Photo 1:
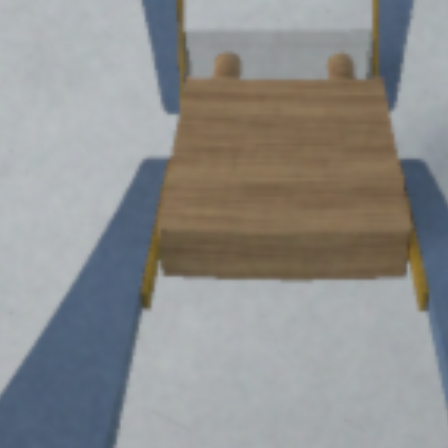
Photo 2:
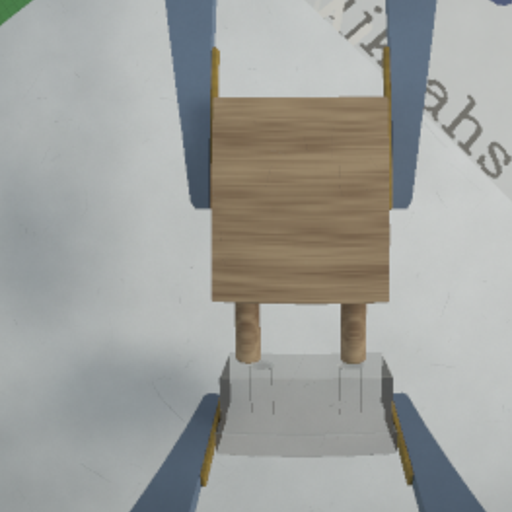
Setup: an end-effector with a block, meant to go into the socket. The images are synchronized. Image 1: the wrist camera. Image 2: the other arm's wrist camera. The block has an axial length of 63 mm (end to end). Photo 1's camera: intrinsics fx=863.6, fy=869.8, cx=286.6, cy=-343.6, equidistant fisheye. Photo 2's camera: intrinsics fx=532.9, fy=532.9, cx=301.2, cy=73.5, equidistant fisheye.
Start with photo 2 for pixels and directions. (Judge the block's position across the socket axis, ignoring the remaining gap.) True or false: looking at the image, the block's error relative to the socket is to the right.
False
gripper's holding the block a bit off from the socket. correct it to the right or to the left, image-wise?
to the right
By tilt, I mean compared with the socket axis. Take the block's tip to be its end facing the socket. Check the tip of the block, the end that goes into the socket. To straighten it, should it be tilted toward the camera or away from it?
Away from it
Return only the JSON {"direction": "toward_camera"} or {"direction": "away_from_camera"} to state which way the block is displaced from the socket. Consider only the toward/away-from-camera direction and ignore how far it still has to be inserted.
{"direction": "toward_camera"}
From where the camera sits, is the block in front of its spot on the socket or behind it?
in front
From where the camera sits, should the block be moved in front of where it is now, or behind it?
behind
